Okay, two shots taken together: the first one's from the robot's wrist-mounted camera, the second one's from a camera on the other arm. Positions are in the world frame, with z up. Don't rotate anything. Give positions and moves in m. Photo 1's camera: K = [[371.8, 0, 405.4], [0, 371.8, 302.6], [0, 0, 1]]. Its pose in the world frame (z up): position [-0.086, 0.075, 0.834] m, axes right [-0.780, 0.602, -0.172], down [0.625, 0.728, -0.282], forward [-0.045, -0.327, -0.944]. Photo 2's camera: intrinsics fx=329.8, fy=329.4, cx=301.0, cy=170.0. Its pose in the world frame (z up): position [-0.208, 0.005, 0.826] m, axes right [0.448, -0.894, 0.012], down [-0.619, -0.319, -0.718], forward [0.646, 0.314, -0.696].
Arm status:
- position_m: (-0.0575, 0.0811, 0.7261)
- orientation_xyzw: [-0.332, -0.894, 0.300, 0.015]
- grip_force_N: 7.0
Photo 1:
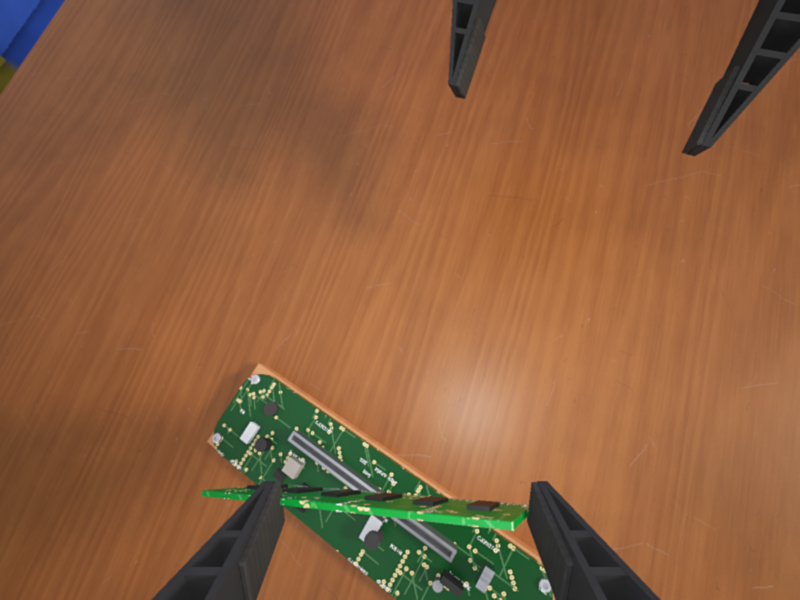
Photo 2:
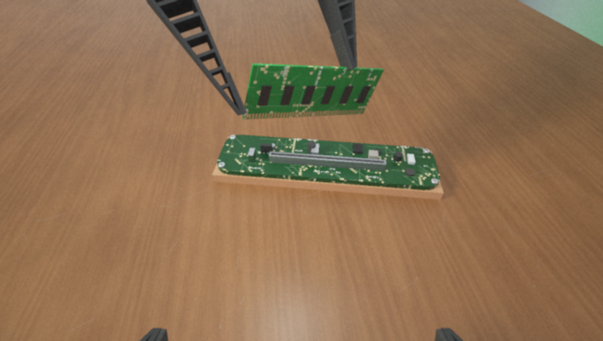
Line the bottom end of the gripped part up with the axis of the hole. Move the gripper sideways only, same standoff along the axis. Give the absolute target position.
(-0.0347, 0.0743, 0.7261)
